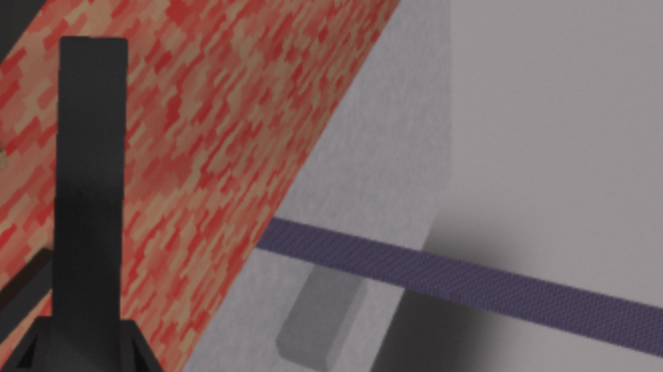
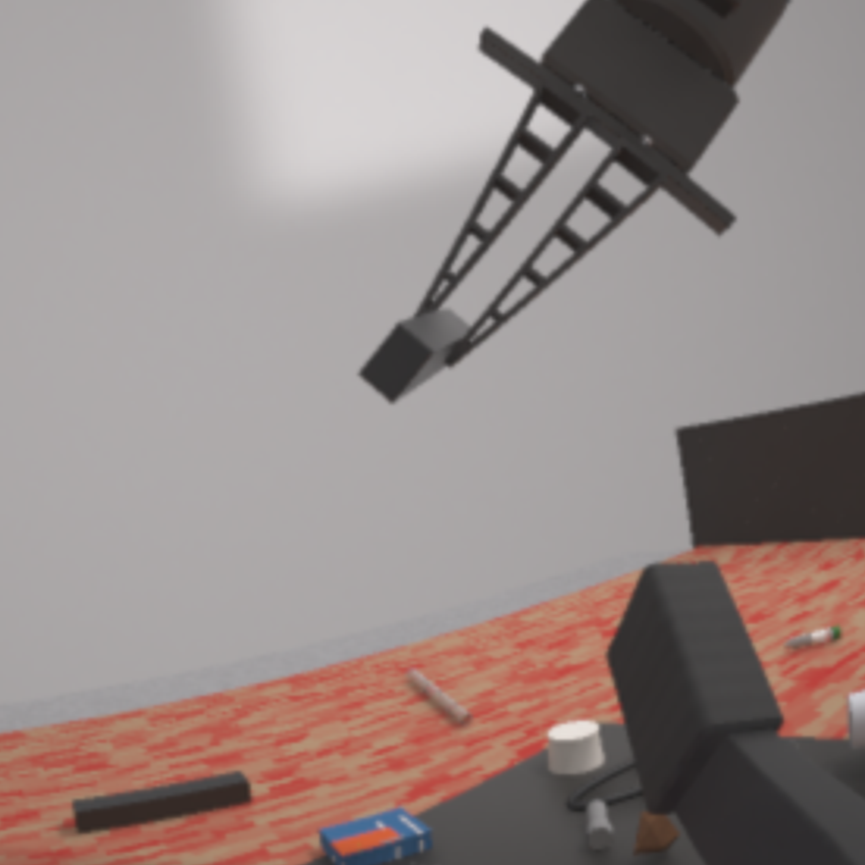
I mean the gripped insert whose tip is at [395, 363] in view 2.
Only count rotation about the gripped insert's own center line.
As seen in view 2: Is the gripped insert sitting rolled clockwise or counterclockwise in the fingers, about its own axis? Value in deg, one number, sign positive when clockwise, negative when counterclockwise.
0
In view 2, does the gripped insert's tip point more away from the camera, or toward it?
Toward
